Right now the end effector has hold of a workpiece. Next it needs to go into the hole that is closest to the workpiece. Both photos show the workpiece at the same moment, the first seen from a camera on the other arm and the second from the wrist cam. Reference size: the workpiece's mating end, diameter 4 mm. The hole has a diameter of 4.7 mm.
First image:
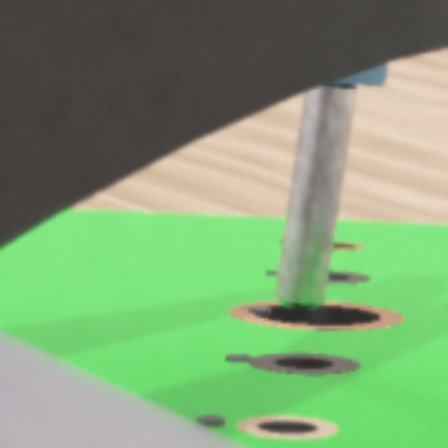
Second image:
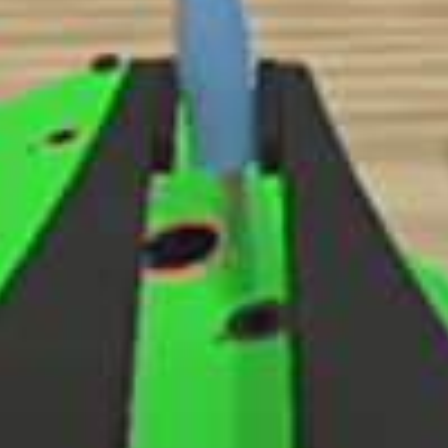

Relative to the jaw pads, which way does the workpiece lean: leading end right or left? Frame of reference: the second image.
Right
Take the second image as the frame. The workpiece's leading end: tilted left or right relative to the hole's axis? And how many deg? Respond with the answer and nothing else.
Left, 7 deg
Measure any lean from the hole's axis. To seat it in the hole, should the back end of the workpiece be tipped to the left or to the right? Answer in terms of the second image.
left
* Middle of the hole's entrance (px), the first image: [304, 363]
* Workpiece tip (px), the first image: [298, 305]
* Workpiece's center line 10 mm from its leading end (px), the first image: [317, 179]
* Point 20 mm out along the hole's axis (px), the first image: [313, 106]
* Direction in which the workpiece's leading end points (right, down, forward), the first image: [-0.14, 0.97, 0.22]
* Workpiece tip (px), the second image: [243, 289]
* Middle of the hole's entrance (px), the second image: [259, 320]
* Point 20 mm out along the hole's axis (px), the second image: [220, 178]
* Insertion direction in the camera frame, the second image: [0.23, 0.88, 0.42]
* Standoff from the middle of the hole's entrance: 4 mm
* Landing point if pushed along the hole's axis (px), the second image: [251, 319]
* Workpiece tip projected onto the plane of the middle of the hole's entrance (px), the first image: [296, 361]
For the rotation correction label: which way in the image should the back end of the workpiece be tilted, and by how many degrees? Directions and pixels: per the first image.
Left, 6°
